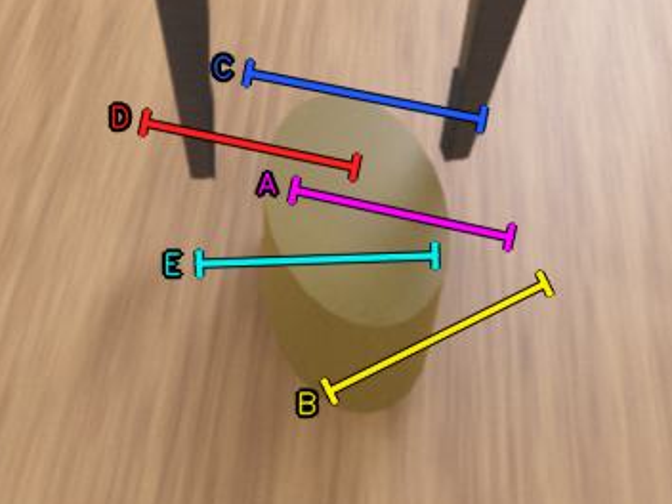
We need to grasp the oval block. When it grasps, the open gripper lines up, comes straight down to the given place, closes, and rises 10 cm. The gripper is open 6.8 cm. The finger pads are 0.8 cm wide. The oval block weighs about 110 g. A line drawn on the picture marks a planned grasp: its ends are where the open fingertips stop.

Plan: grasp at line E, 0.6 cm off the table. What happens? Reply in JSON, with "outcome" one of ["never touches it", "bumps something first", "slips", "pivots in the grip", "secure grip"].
{"outcome": "secure grip"}
